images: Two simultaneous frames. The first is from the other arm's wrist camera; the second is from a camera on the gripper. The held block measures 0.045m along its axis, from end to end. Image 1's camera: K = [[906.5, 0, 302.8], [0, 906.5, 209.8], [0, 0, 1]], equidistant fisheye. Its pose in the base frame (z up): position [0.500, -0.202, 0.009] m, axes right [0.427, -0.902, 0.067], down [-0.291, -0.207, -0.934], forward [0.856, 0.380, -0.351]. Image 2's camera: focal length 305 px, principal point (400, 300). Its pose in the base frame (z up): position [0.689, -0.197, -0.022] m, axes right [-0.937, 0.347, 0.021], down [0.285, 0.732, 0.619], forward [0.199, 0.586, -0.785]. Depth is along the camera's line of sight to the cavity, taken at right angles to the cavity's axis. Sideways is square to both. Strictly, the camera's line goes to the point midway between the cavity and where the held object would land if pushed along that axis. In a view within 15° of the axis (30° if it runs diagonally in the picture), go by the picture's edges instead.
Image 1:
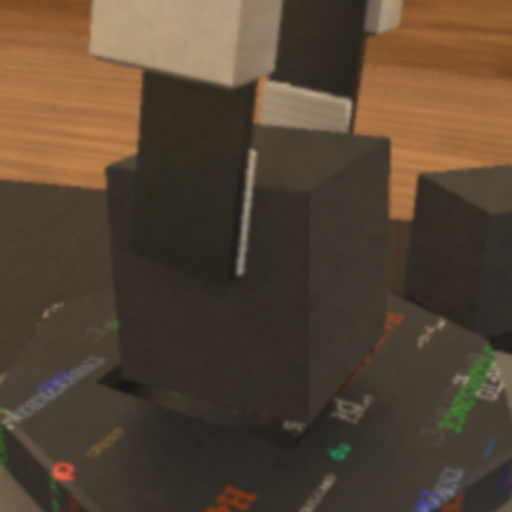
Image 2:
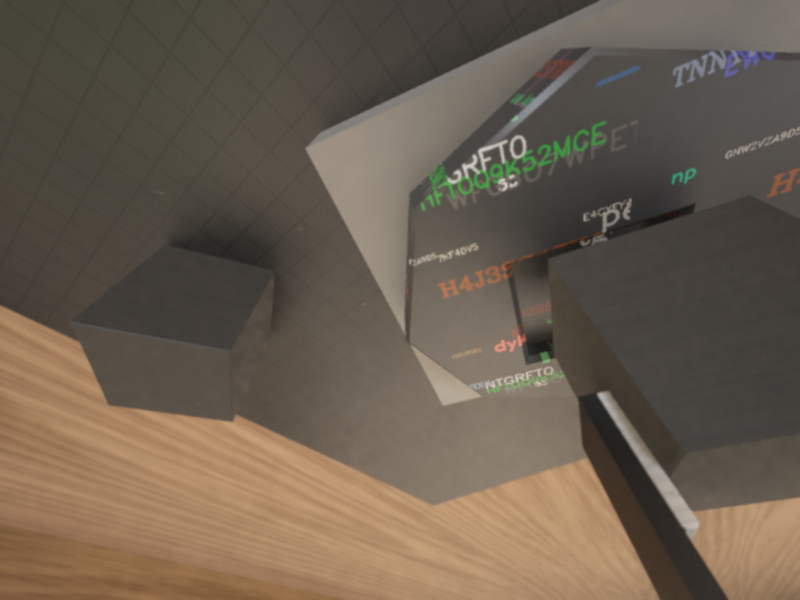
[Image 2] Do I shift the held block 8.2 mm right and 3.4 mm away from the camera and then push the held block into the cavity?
Not yet. That move goes the wrong way. Tilt the held block's back end 2 degrees right and 4 degrees toward the camera, pivoting on its leading end. Move the held block 8.2 mm left and 3.4 mm away from the camera. Then guide it straight in.
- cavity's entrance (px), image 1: (241, 365)
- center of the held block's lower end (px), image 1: (259, 358)
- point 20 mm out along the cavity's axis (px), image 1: (245, 283)
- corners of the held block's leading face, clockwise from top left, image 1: (125, 379), (221, 305), (382, 336), (308, 425)
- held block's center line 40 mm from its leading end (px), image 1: (255, 173)
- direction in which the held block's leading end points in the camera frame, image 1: [0.00, 0.95, 0.32]
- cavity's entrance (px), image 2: (594, 300)
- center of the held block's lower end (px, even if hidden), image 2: (629, 291)
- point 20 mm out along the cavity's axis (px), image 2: (635, 349)
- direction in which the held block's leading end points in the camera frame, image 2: [-0.05, -0.67, 0.74]
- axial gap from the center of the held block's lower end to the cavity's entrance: 6.8 mm
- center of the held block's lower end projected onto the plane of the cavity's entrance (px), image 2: (615, 276)
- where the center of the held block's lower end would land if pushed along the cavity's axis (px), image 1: (257, 385)
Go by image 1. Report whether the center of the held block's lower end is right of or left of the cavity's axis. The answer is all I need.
right
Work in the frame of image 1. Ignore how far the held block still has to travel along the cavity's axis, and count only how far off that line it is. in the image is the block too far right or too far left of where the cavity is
too far right
